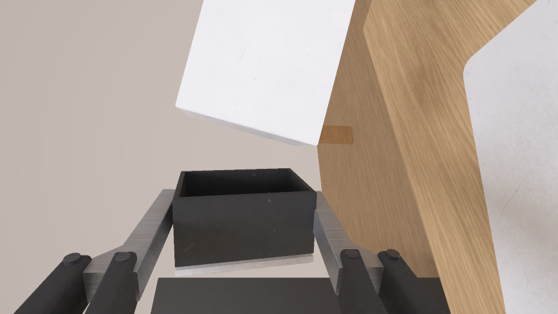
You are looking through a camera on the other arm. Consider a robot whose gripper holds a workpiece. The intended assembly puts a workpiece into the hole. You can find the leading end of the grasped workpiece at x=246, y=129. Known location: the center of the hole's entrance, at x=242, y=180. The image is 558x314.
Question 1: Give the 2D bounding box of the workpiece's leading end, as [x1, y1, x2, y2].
[176, 107, 315, 145]
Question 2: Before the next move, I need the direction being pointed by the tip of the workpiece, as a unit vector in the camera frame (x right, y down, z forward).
[-0.25, 0.97, -0.02]
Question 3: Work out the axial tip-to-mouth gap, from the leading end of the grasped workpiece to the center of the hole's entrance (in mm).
27.2
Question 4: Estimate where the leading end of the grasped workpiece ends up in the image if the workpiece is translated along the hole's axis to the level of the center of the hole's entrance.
x=245, y=187
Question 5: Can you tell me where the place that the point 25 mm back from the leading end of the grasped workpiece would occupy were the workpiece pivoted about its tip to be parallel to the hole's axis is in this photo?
x=246, y=72
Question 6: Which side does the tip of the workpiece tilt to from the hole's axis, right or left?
left
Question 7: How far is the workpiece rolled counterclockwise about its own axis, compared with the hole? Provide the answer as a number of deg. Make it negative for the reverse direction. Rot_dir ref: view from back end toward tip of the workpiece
-6
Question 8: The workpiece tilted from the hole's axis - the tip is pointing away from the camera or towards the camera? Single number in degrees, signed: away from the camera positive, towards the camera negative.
-11
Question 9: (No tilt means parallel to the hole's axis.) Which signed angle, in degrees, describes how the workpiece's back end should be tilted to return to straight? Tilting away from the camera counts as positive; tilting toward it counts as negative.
-11°
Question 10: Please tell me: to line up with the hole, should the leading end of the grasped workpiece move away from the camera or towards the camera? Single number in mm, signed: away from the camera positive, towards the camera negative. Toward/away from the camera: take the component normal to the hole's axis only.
11.4
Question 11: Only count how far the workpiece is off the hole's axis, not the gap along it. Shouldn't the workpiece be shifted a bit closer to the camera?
No
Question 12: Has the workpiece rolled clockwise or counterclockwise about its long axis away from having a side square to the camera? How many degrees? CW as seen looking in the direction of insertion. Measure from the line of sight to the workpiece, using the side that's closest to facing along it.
2° counterclockwise
